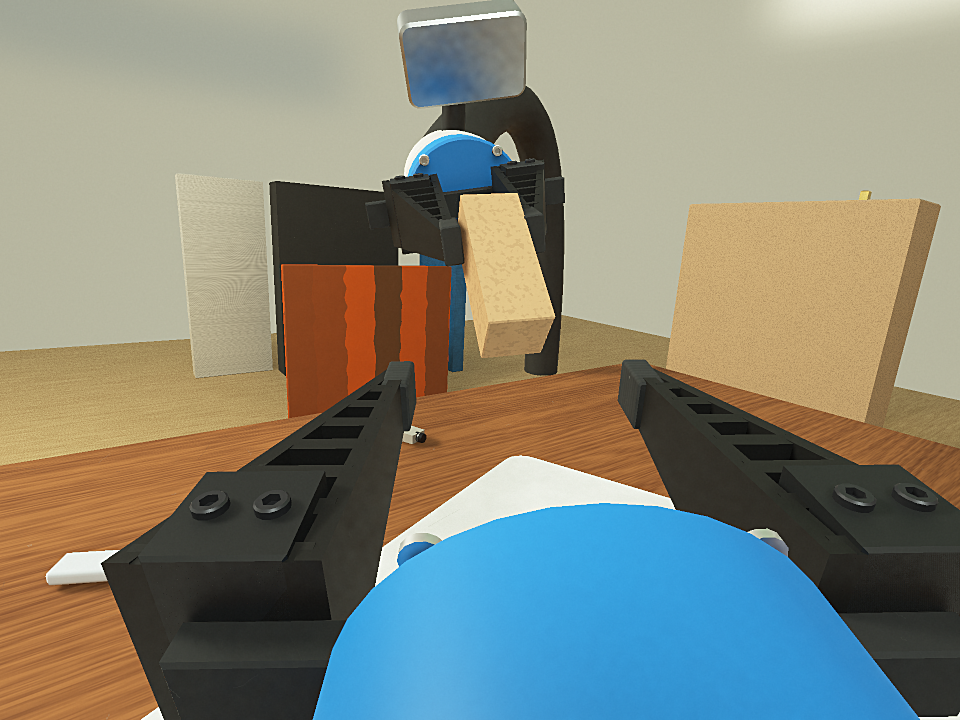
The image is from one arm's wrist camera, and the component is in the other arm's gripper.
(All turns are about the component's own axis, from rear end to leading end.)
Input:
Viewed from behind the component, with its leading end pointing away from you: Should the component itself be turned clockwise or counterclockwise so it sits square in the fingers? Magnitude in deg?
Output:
Clockwise, 7.1°
